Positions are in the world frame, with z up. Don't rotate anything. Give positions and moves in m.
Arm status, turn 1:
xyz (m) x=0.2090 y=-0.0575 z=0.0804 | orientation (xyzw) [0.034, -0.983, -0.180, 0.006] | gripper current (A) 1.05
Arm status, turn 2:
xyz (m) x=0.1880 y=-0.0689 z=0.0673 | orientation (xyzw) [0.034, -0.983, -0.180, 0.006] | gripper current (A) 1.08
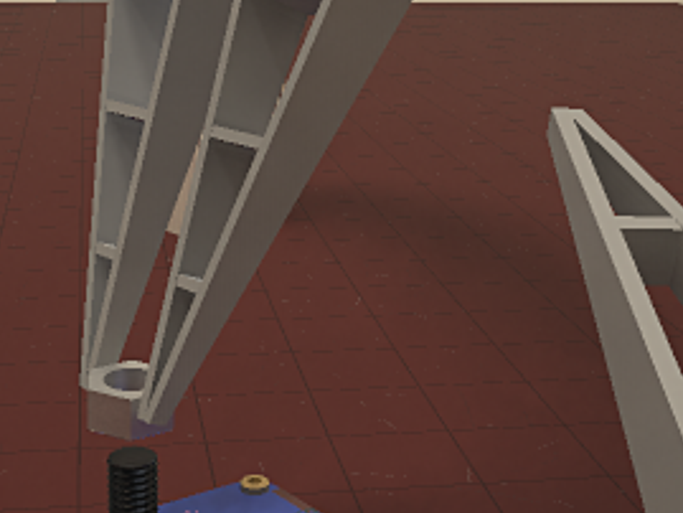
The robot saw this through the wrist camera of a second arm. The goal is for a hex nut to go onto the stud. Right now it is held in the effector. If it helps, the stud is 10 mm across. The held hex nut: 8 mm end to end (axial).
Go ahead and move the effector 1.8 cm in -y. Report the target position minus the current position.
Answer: x=0.0000 y=-0.0180 z=0.0000
